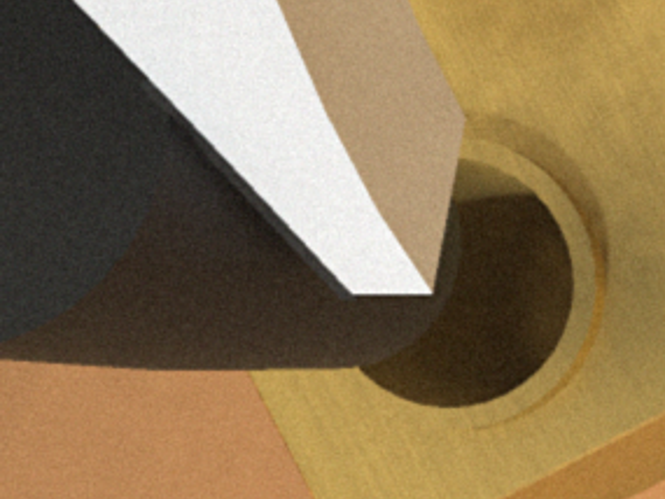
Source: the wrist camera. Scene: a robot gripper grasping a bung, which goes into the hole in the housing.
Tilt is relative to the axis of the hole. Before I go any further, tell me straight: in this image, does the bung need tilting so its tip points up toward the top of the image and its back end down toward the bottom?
Yes

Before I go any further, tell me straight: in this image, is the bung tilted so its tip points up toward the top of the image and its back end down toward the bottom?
No

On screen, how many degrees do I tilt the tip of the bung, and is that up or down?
1.8°, up

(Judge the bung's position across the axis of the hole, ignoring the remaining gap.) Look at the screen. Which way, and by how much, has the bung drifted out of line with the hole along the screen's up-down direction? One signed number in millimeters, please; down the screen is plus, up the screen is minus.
-1.0 mm

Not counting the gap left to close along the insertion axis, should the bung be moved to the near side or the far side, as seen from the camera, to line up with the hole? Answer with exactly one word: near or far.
far
